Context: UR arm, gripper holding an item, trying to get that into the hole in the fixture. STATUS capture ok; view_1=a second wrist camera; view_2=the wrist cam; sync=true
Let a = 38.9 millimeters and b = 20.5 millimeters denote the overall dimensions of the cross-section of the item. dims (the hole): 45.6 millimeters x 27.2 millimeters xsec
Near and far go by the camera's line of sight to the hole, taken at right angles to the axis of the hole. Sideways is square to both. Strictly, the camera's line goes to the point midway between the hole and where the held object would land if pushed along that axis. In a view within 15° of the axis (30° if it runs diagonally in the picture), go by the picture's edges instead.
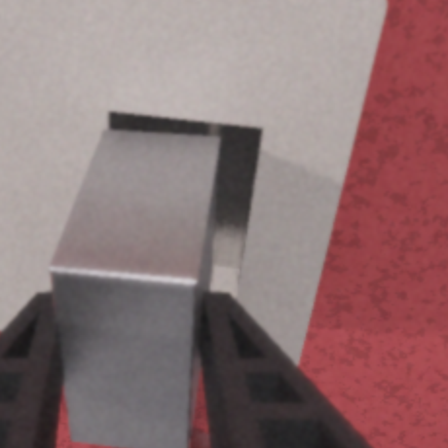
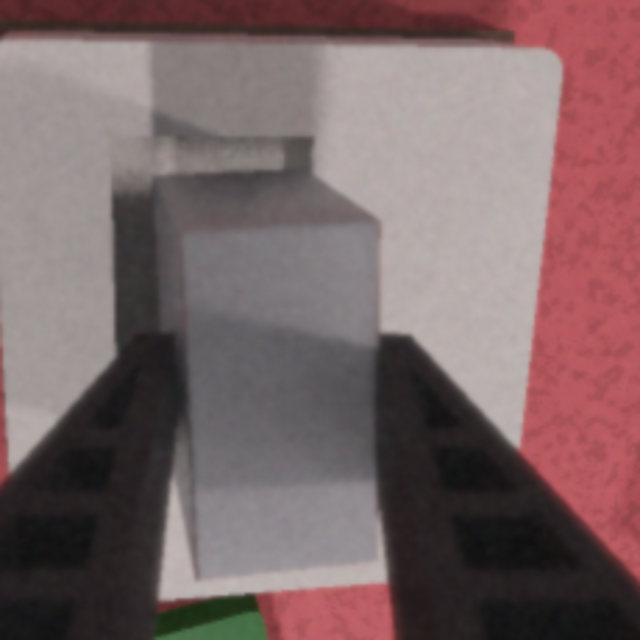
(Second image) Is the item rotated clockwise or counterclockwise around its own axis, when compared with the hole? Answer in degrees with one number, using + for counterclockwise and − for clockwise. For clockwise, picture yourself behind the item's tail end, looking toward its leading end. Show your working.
Across its leading end, its midline runs from (160, 316) to (305, 306)
Matched to the hole, that would run from (159, 312) to (305, 309)
So it's rolled about 3° counterclockwise
Answer: 3

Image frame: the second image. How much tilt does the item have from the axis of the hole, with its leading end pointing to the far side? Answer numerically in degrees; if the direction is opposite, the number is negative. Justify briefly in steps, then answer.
If it were straight, the item would be seen about 19° from end-on
It's seen about 17° from end-on
Its tail end leans 19 - 17 = 2° to the near side, so its leading end points to the far side
Answer: 2

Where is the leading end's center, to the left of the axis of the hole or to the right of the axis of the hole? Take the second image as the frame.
right
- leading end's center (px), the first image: (160, 223)
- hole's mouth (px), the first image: (175, 227)
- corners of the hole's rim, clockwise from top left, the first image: (107, 110), (263, 127), (232, 325), (106, 306)
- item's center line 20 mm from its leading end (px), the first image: (144, 290)
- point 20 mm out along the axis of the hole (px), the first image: (159, 292)
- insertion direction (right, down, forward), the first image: [0.19, -0.64, 0.75]
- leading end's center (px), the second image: (233, 311)
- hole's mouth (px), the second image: (212, 301)
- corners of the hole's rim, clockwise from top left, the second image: (110, 136), (314, 136), (301, 445), (117, 455)
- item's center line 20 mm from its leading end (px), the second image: (256, 354)
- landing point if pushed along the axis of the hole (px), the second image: (232, 309)
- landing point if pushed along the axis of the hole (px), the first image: (161, 220)

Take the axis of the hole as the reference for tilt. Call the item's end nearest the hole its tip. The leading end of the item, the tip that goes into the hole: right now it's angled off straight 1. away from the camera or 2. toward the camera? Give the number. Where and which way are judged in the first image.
2

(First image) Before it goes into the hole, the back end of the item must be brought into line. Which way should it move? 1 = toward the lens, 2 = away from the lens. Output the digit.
1
